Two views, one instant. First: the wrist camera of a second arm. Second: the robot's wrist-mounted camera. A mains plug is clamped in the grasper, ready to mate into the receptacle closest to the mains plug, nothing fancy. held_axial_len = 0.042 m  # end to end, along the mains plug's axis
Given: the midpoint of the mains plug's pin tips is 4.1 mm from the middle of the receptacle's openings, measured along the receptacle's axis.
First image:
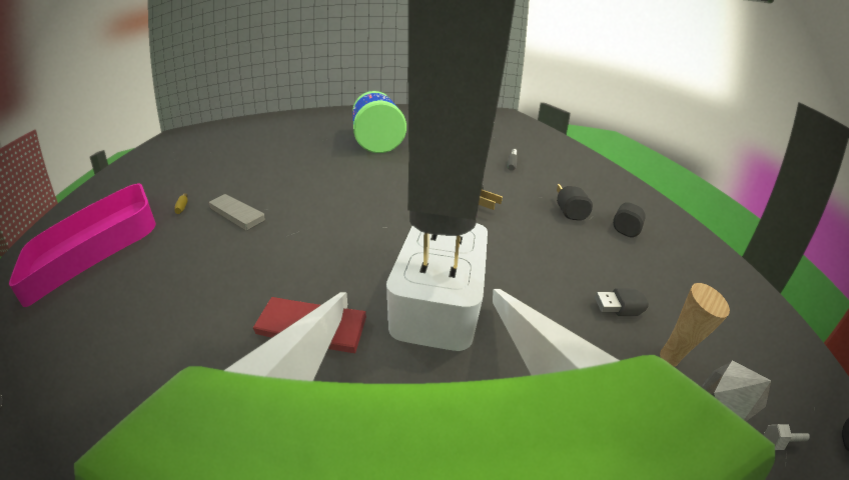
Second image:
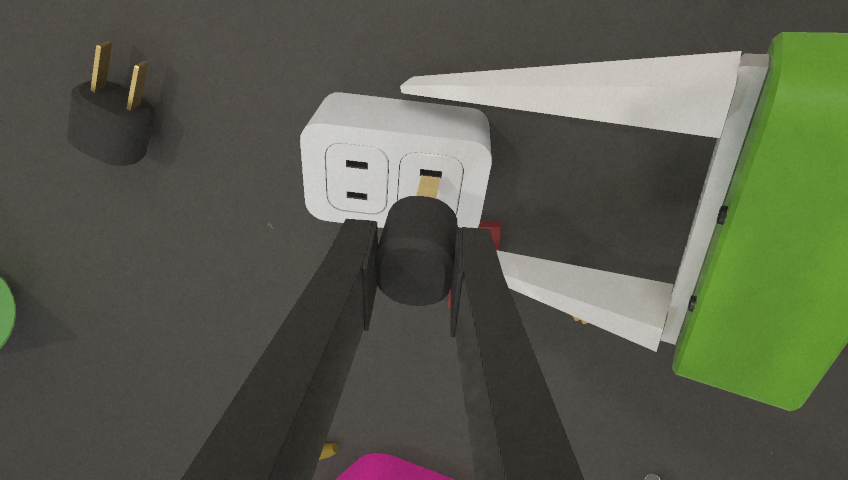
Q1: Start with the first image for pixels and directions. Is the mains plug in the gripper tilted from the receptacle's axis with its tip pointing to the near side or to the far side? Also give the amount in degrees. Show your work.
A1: If it were straight, the mains plug would be seen about 53° from end-on
It's seen about 55° from end-on
Its rear end leans 55 - 53 = 2° to the far side, so its tip points to the near side
Answer: Near side, 2°
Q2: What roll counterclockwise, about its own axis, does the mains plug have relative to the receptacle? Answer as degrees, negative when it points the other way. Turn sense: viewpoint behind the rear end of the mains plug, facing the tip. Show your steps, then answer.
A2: Across its tip, its midline runs from (424, 261) to (457, 264)
Matched to the receptacle, that would run from (424, 261) to (457, 265)
So it's rolled about 2° counterclockwise
Answer: 2
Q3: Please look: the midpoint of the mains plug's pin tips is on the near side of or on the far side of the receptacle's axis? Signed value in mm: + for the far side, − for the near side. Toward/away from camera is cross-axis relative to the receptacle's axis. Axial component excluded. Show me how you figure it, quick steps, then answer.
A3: The first image: tip at (440, 263), receptacle at (438, 269)
The second image: tip at (429, 193), receptacle at (429, 189)
Let g be the gap along the axis, d the offset away from the first image's camera, and s the offset to the right in the first image
s ≈ 0.8 mm
In the first image it looks 2.9 mm out along the axis: 0.78 g + 0.62 d = 2.9
In the second image it looks 0.3 mm across the axis (right is positive): -0.99 d - 0.12 s = 0.3
Solving: g = 4.0 mm, d = -0.4 mm
Answer: -0.4
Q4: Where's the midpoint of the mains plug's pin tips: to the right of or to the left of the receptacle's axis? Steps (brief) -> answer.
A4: Tip at (440, 263), receptacle at (438, 269)
Gap along the axis ≈ 4.1 mm
Pushed straight in, it lands at (440, 270)
Its miss has a component of 1.9 px right
Scale that way ≈ 2.31 px/mm
Offset = 1.9 / 2.31 = 0.8 mm
Answer: Right
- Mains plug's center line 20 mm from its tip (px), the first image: (443, 221)
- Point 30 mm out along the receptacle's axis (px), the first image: (443, 208)
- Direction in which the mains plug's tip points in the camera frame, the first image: [-0.01, 0.86, 0.52]
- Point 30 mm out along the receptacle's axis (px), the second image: (421, 241)
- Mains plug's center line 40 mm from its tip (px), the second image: (413, 272)
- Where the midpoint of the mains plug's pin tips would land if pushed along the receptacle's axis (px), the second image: (430, 187)
